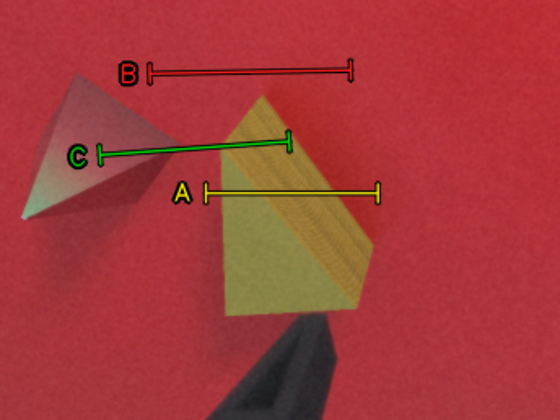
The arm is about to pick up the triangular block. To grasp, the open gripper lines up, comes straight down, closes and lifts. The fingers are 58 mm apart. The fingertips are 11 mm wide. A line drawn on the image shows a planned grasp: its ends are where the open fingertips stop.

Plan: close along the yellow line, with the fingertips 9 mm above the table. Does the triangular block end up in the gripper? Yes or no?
Yes
